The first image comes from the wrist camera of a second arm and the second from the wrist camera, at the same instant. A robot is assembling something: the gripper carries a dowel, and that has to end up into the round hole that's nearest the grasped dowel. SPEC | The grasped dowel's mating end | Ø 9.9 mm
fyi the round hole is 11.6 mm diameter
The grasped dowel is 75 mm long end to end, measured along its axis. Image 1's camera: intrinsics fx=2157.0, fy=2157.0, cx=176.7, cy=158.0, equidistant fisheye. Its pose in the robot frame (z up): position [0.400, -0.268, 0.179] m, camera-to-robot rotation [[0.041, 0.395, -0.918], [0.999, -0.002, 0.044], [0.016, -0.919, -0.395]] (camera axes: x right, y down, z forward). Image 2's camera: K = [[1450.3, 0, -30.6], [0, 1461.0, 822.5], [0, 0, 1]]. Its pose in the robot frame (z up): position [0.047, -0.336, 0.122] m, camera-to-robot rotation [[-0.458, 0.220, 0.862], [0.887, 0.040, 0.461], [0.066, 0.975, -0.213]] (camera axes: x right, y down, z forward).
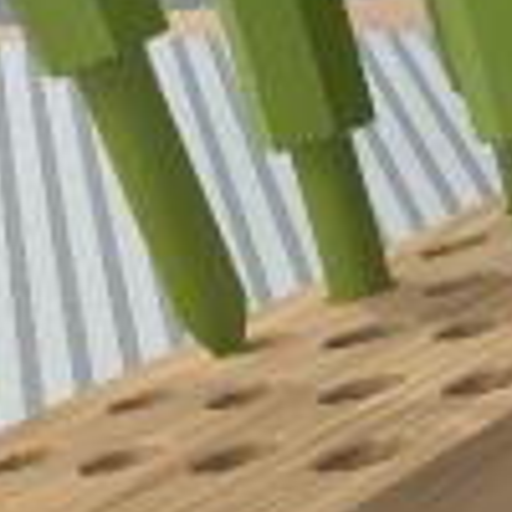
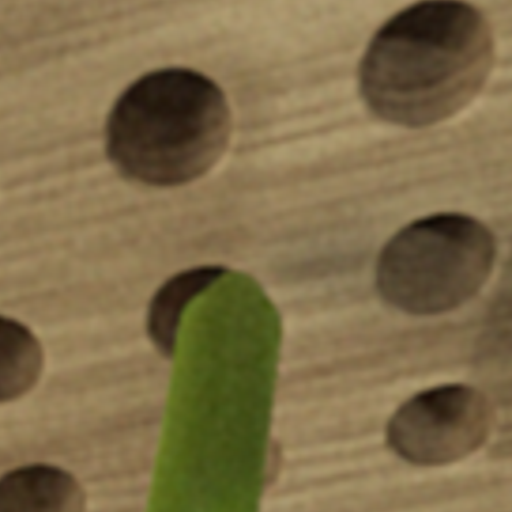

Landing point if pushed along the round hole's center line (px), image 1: (240, 384)
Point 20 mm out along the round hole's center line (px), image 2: (213, 446)
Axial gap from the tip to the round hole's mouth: 4.8 mm
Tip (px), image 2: (237, 290)

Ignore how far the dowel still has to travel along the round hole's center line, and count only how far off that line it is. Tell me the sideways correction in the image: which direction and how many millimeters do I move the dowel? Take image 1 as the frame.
Right, 1.0 mm
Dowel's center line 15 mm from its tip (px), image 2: (221, 393)
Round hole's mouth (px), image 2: (205, 318)
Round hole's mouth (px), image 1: (250, 392)

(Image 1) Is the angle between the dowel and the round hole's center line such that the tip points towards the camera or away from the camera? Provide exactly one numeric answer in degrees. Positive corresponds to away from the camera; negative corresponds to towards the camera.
+6

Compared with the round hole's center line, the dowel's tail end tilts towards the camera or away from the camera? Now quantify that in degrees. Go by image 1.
6° towards

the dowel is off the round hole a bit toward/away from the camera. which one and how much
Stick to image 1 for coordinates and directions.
away, 6.9 mm

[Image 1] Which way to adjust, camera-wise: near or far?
Near.
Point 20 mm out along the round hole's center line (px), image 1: (207, 247)
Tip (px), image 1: (230, 350)
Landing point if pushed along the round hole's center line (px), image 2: (234, 261)
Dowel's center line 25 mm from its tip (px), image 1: (159, 181)

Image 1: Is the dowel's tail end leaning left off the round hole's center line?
Yes
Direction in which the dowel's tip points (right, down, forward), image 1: [0.38, 0.90, 0.21]

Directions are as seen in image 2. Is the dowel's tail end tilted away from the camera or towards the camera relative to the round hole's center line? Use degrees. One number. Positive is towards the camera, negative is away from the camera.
-1

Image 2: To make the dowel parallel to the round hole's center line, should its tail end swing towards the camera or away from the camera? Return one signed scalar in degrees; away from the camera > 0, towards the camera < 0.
-1

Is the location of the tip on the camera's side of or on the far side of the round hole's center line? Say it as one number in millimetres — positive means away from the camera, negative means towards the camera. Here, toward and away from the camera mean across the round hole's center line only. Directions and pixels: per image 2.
-6.1

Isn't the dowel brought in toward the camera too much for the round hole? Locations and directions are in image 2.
Yes
